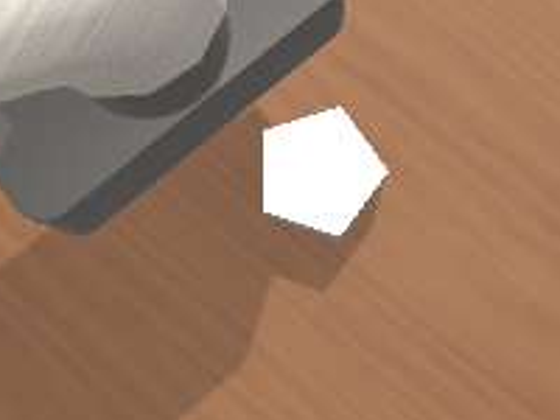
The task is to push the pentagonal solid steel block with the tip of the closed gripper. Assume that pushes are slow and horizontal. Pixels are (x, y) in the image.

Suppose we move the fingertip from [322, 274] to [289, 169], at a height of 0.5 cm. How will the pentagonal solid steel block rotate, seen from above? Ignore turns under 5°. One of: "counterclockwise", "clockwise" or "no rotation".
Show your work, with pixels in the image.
In the image, it goes mostly up.
The center of mass is at [319, 174].
The push's line passes left of the center of mass.
Pushing up, left of the center of mass, turns it clockwise.
Answer: clockwise
